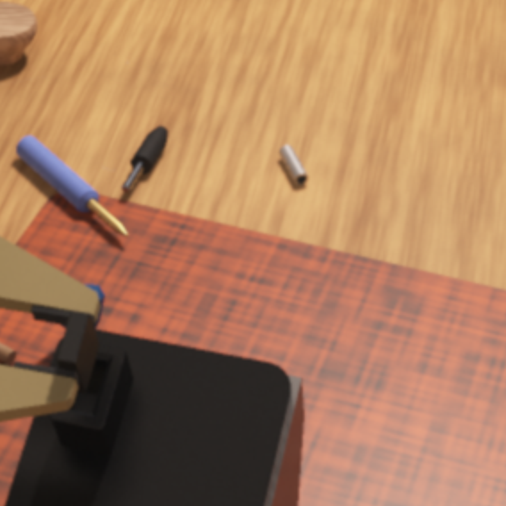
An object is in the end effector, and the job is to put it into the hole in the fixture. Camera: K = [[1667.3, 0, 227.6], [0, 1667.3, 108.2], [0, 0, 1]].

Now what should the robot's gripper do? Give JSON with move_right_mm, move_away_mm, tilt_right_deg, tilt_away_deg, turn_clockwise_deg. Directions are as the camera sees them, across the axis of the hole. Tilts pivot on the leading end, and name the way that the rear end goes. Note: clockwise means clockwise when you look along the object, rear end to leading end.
{"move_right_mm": -0.1, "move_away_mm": 0.0, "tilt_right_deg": 0, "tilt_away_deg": 1, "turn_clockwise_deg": 2}
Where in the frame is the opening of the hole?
[88, 382]
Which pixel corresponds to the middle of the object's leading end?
[83, 367]
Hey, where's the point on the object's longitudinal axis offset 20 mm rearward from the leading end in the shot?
[73, 336]
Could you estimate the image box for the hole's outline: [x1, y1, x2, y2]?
[68, 354, 107, 411]
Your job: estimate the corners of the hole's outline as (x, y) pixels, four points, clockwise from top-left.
[84, 354], [107, 358], [91, 411], [68, 406]
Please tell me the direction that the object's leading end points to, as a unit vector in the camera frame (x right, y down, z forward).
[0.07, 0.54, 0.84]
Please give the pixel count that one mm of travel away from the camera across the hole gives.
3.3
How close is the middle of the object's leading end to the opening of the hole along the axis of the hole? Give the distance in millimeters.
10 mm
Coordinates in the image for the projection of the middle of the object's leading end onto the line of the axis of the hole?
[83, 367]
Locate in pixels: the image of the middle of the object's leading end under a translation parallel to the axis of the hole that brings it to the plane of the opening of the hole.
[88, 382]
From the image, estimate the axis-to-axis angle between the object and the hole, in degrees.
1°
